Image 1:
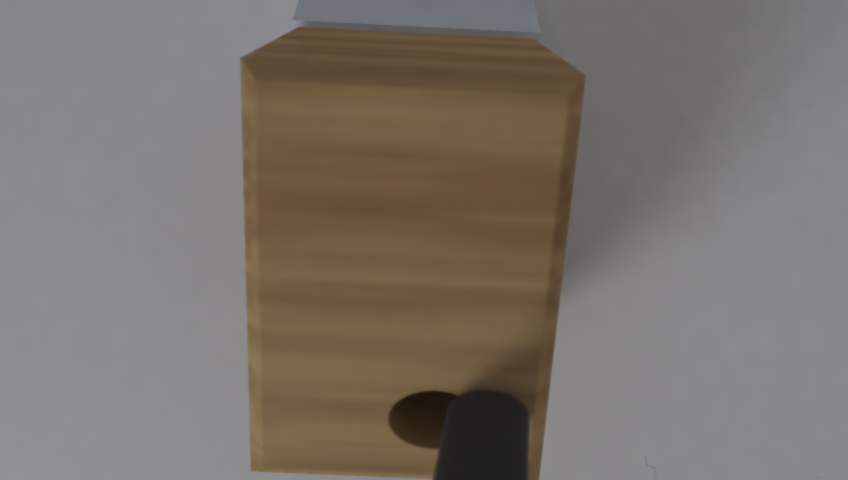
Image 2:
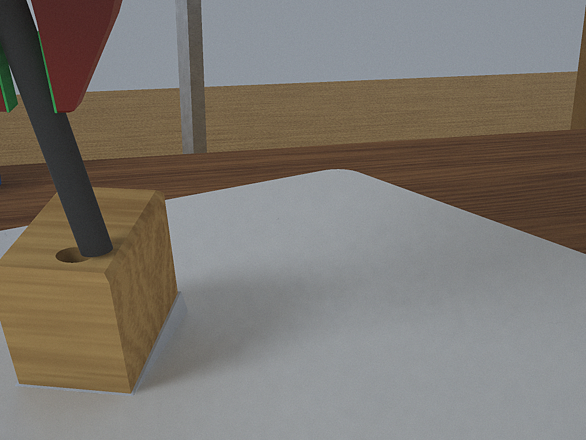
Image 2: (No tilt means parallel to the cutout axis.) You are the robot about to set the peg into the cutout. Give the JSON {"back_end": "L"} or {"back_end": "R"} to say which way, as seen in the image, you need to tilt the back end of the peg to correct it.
{"back_end": "R"}

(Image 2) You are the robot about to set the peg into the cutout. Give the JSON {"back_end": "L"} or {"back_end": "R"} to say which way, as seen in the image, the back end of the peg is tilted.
{"back_end": "L"}

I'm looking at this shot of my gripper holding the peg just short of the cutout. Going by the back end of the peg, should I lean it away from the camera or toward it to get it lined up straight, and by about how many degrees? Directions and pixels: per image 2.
Toward the camera, 3°

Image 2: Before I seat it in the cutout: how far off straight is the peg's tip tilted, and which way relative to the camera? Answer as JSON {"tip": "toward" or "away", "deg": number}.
{"tip": "toward", "deg": 3}

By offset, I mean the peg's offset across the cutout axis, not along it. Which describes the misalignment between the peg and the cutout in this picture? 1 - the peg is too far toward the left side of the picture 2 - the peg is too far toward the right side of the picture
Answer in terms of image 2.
2

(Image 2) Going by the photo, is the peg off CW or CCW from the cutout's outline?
It's off 3° CCW.

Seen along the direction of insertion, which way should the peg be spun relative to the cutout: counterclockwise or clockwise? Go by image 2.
It should be spun clockwise.
